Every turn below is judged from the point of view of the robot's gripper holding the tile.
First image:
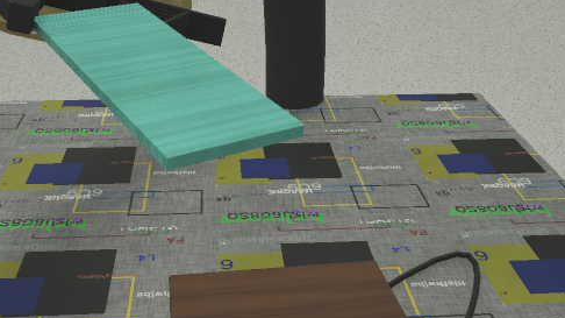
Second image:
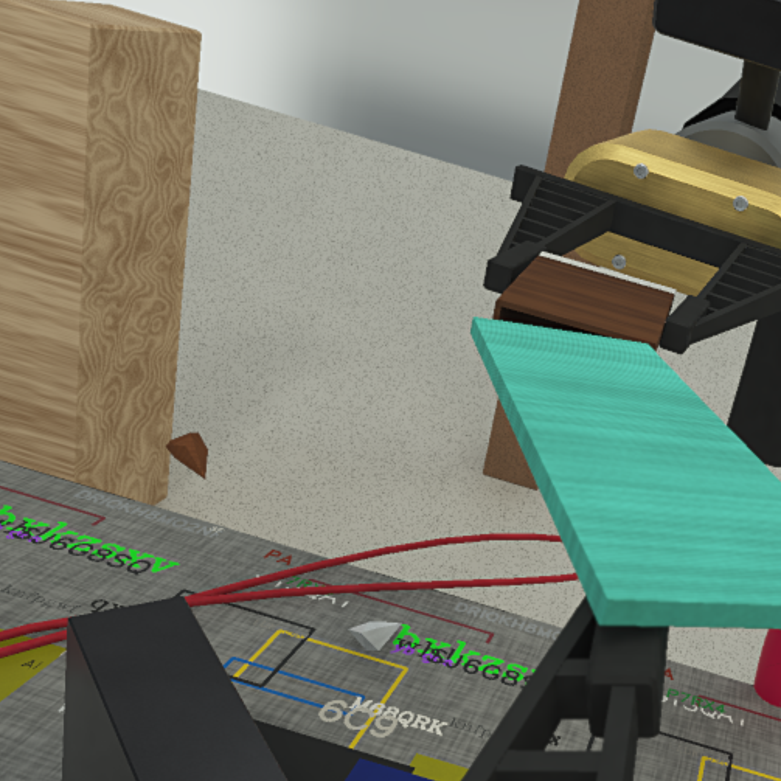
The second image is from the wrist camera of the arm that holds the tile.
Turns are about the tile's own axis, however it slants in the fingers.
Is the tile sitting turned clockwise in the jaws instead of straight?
yes
